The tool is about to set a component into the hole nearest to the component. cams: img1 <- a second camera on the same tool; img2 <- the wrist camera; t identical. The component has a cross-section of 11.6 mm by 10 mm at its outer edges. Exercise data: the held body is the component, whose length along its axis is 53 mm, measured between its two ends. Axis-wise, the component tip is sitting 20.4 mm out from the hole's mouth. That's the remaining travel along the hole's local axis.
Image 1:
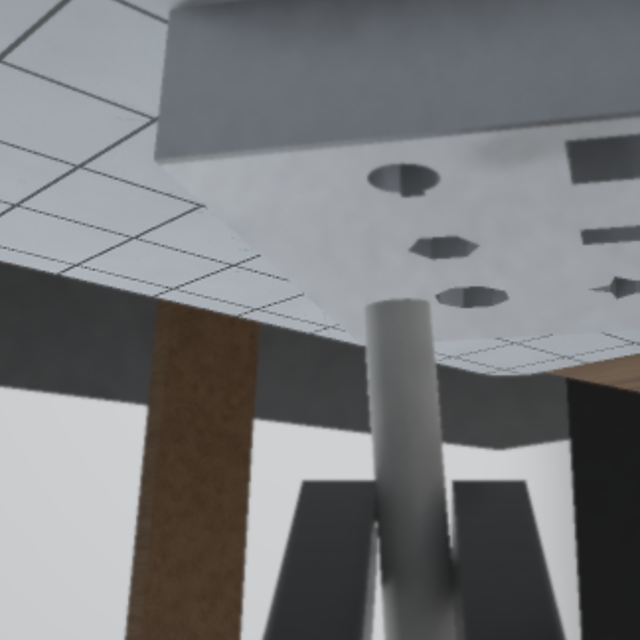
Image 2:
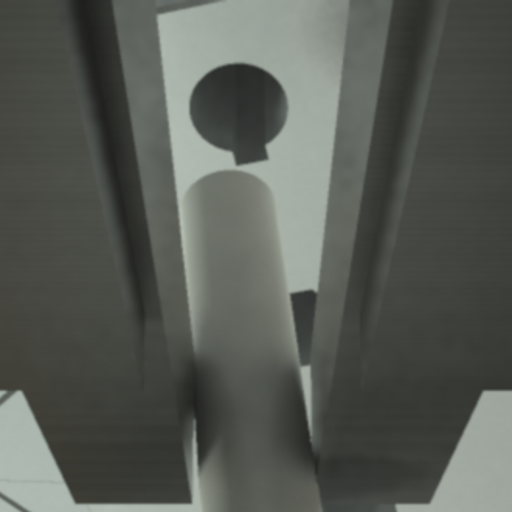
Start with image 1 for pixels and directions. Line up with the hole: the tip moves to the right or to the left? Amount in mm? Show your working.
Tip at (397, 306), hole at (403, 178)
Gap along the axis ≈ 20.4 mm
Pushed straight in, it lands at (397, 181)
Its miss has a component of 5.9 px to the left
Scale that way ≈ 6.4 px/mm
Offset = 5.9 / 6.4 = 0.9 mm
Answer: Right, 0.9 mm
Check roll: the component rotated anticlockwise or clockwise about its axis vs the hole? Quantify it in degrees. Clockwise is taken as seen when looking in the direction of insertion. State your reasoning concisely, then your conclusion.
Across its tip, its midline runs from (363, 309) to (430, 304)
Matched to the hole, that would run from (365, 310) to (429, 302)
So it's rolled about 13° clockwise
Answer: Clockwise, 13 degrees
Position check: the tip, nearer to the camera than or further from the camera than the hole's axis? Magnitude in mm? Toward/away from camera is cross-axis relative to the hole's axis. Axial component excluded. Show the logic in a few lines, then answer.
Image 1: tip at (397, 306), hole at (403, 178)
Image 2: tip at (228, 210), hole at (238, 108)
Let g be the gap along the axis, d the offset away from image 1's camera, and s the offset to the right in image 1
s ≈ -0.9 mm
In image 1 it looks 19.0 mm out along the axis: 0.91 g + 0.41 d = 19.0
In image 2 it looks 10.4 mm out along the axis: 0.47 g + 0.88 d = 10.4
Solving: g = 20.5 mm, d = 0.9 mm
Answer: Further, 0.9 mm
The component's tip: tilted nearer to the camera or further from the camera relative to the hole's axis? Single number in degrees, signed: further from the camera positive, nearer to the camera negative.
-4
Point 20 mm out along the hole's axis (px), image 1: (403, 302)
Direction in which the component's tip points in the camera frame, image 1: [-0.08, -0.95, 0.29]
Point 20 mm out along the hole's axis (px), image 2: (237, 200)
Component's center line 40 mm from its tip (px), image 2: (258, 488)
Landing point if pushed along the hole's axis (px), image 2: (230, 115)
